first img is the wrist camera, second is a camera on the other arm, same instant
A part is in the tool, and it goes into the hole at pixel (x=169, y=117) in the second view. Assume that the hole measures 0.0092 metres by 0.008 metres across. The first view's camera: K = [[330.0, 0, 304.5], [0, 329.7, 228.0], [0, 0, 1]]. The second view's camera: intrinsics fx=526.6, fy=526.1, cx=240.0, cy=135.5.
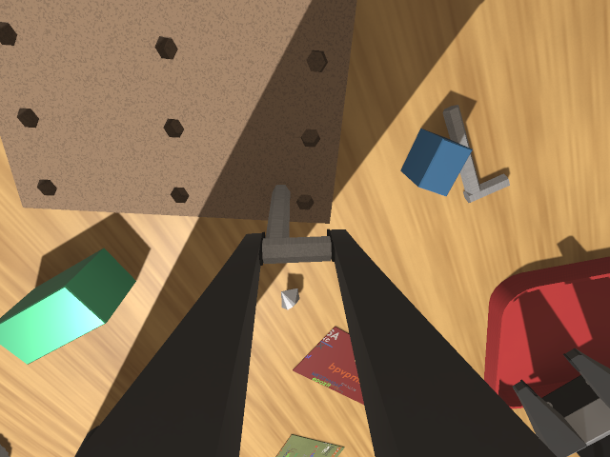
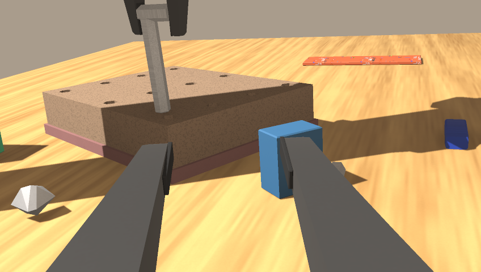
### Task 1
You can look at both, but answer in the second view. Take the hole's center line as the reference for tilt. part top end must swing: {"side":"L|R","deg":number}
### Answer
{"side":"R","deg":3}

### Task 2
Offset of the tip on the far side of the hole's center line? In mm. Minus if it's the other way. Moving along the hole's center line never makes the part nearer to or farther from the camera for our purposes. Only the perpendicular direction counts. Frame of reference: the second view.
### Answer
13.0

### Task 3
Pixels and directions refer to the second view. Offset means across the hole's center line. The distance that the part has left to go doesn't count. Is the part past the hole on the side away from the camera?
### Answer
Yes

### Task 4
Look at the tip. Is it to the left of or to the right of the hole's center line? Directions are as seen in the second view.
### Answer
Left

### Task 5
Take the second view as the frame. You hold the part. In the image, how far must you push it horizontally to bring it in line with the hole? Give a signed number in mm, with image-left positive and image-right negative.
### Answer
-2.8 mm
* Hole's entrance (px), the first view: x=305, y=202
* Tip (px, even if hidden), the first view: x=281, y=191
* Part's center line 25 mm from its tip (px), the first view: x=279, y=214
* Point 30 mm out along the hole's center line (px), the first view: x=308, y=228
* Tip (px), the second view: x=163, y=111
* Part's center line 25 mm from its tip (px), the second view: x=156, y=67
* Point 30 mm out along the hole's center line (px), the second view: x=163, y=61
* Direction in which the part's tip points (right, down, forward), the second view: [0.11, 0.94, 0.32]
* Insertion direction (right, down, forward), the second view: [0.06, 0.95, 0.29]
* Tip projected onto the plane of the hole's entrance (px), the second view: x=163, y=111
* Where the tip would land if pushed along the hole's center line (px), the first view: x=281, y=191

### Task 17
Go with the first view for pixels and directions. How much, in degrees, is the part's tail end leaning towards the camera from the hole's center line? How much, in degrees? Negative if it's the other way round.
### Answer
-3

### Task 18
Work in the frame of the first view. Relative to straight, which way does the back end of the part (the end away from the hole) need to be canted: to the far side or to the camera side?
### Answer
Camera side
